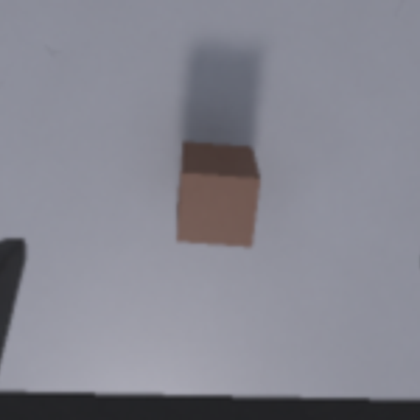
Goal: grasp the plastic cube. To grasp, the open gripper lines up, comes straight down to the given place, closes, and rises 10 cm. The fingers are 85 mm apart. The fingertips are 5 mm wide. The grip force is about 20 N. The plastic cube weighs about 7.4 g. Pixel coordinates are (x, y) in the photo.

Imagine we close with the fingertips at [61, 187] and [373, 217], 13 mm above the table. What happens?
It's held firmly, and lifts cleanly.
